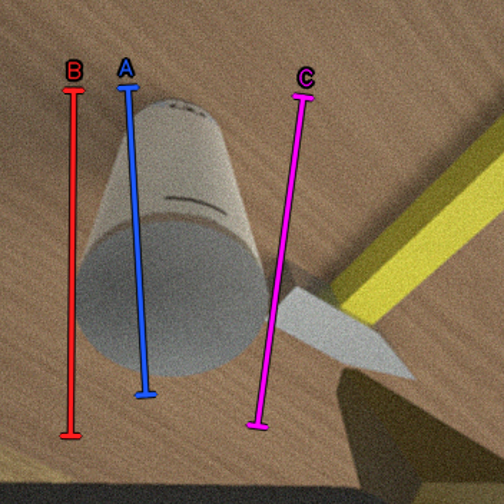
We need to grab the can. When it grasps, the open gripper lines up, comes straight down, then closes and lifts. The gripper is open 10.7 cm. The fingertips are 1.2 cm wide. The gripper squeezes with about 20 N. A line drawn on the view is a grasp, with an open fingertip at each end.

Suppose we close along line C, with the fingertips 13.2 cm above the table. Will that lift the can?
No.
